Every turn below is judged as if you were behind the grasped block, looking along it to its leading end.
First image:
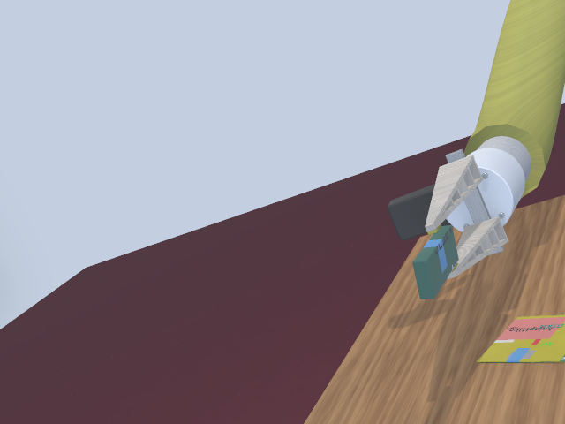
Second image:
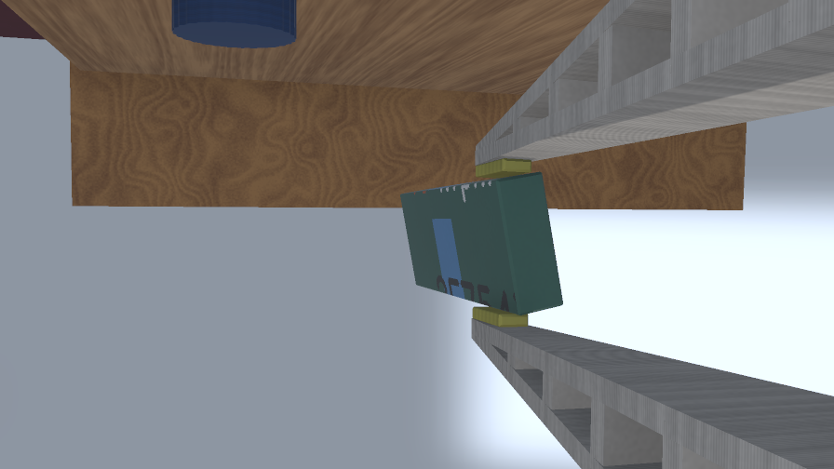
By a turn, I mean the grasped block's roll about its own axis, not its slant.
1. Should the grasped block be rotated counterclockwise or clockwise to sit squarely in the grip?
clockwise

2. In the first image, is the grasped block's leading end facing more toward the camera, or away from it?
toward

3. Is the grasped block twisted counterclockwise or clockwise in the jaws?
counterclockwise
